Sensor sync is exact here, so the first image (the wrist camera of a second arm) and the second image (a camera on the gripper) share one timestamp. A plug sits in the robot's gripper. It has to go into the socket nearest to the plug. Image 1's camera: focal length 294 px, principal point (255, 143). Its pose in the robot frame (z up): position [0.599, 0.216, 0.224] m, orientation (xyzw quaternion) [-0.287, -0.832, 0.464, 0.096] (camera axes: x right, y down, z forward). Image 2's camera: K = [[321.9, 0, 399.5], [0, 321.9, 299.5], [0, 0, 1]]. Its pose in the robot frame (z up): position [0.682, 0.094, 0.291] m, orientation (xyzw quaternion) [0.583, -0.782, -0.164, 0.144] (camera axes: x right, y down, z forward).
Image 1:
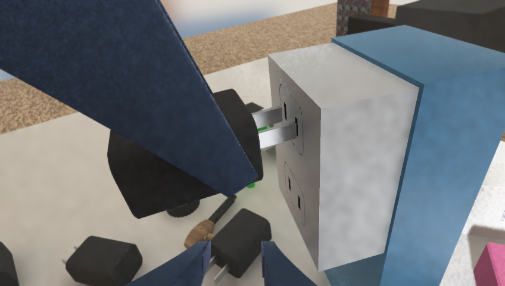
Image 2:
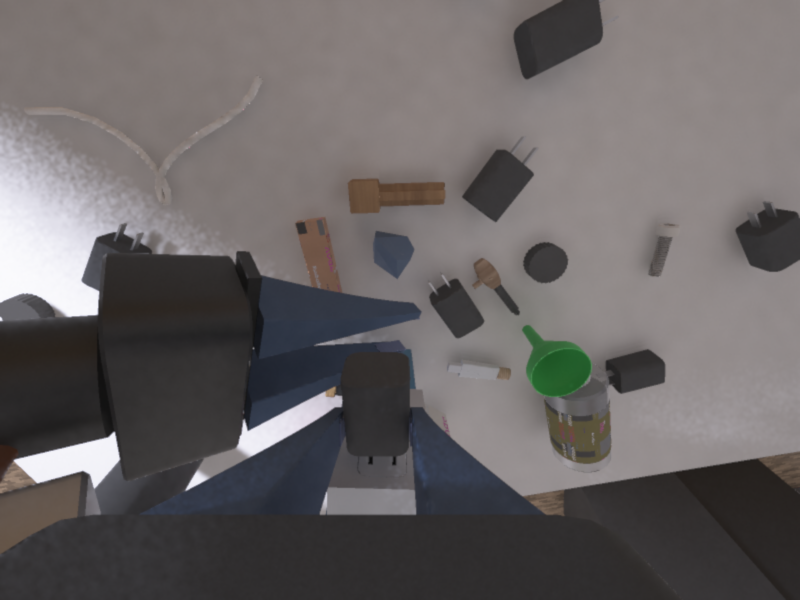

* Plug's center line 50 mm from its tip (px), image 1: (151, 159)
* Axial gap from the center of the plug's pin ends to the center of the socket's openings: 1.4 mm
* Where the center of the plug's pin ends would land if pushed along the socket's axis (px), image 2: (379, 459)

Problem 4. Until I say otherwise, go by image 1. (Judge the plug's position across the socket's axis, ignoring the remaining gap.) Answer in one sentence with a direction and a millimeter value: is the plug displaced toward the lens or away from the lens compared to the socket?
It is displaced 1.4 mm toward the lens.

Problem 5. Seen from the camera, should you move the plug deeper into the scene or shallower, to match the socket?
Deeper
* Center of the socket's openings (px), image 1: (290, 118)
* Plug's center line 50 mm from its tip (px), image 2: (376, 382)
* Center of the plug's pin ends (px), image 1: (288, 121)
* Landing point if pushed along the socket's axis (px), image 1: (292, 120)

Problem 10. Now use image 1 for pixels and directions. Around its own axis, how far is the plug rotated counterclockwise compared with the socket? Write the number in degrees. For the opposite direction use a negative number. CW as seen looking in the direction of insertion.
-2

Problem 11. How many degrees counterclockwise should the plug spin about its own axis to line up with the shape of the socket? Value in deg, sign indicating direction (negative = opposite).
+2

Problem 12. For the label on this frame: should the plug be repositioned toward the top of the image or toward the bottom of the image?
Top

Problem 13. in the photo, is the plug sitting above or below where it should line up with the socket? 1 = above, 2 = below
2
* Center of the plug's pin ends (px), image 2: (379, 457)

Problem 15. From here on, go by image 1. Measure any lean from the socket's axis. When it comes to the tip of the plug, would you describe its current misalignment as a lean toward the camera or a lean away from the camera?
Away

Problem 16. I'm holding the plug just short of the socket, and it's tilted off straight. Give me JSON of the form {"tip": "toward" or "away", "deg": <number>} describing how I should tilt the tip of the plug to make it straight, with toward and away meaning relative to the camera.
{"tip": "toward", "deg": 4}

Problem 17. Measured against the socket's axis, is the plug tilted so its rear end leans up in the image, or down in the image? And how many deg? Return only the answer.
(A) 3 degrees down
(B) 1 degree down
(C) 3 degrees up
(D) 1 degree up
A

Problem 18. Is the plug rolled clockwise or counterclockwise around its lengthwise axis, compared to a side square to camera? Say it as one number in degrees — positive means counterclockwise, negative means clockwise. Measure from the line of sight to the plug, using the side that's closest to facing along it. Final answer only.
-34
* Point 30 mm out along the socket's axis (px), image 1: (211, 135)
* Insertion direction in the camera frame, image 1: [0.97, -0.21, 0.13]
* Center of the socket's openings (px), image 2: (382, 459)
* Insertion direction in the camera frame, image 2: [-0.09, 0.90, 0.42]
